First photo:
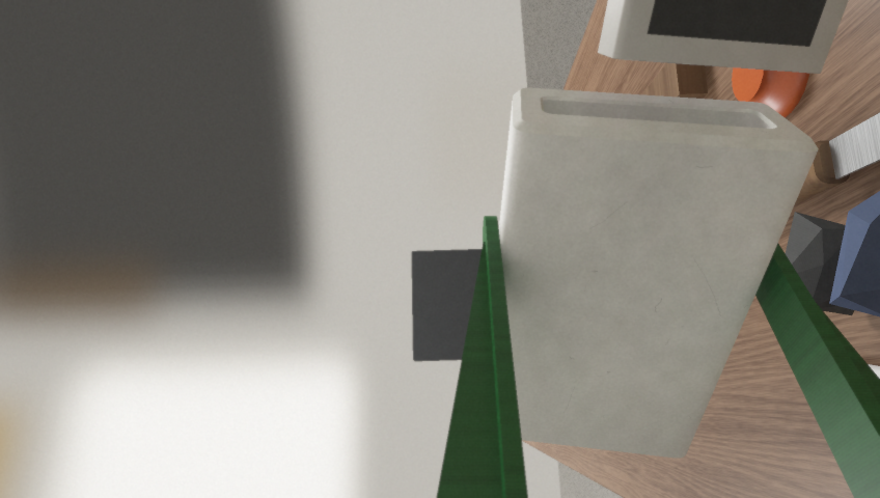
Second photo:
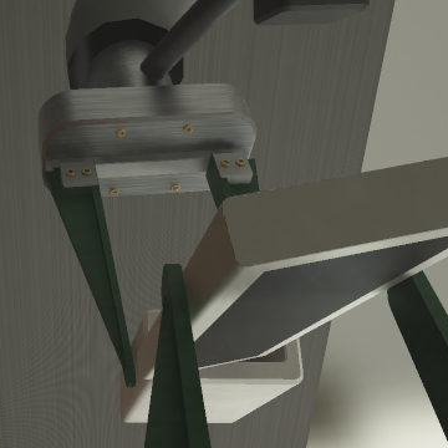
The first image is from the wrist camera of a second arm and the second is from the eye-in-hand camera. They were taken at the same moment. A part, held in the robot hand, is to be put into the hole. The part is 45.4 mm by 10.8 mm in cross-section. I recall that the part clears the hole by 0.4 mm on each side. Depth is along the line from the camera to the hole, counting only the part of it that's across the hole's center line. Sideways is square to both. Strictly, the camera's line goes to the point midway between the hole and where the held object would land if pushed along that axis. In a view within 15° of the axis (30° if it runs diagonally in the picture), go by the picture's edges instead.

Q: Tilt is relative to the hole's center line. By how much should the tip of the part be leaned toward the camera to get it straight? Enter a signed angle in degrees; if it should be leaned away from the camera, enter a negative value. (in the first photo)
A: -6°

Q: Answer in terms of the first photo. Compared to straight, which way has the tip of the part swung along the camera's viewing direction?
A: Toward the camera

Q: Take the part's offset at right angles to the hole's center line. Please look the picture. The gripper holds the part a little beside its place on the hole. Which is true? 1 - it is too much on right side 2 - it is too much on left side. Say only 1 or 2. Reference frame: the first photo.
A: 1

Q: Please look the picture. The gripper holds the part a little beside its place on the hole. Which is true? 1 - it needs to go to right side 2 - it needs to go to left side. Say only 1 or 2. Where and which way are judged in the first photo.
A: 2

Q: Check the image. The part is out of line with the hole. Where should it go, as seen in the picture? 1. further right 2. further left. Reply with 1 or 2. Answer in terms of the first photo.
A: 2

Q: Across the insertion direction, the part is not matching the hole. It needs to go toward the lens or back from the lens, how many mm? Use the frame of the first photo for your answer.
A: Toward the lens, 8 mm.

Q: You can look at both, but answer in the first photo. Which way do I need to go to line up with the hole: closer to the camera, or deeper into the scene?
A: Closer to the camera.
